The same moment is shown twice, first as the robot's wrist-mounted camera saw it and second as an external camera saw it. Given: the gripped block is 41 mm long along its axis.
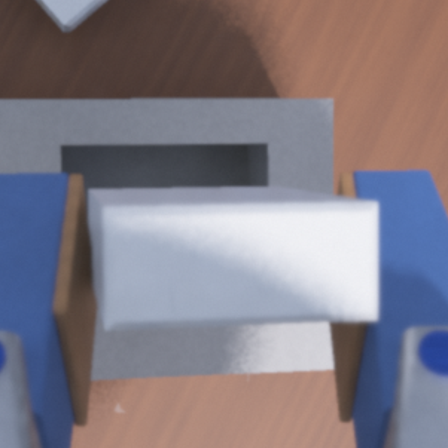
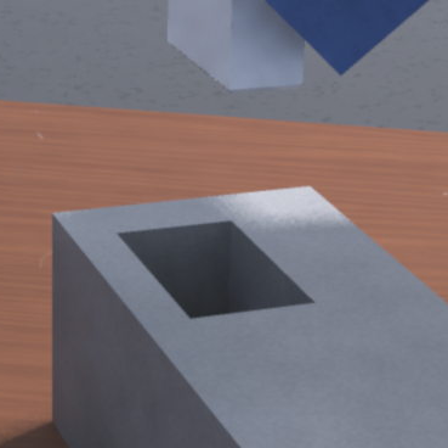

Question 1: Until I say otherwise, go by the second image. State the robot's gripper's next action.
It's lined up and straight, so slide it straight in.
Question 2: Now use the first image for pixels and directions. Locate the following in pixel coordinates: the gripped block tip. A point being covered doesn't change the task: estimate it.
[185, 229]
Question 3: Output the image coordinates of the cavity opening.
[166, 203]
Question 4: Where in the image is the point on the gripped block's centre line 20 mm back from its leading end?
[209, 243]
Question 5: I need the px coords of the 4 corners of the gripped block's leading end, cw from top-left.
[94, 195], [272, 192], [273, 262], [95, 267]
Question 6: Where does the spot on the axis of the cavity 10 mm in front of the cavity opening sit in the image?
[173, 207]
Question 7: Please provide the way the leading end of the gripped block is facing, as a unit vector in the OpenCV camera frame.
[-0.17, -0.05, 0.98]
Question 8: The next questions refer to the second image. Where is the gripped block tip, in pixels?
[232, 67]
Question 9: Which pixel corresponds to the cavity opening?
[212, 266]
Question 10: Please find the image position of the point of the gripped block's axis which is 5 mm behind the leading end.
[233, 31]
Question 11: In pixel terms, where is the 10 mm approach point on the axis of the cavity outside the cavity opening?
[214, 201]
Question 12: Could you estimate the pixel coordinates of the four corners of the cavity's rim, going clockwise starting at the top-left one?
[116, 233], [231, 220], [315, 302], [190, 318]
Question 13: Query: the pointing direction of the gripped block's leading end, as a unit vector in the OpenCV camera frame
[-0.04, 0.92, 0.40]
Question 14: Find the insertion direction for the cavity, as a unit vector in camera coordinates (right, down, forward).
[-0.04, 0.91, 0.40]
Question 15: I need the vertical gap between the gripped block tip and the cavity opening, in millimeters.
30
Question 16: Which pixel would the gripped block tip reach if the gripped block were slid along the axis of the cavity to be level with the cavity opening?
[224, 267]
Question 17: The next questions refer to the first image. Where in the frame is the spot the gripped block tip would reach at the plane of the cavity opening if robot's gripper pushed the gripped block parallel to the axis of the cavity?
[162, 214]
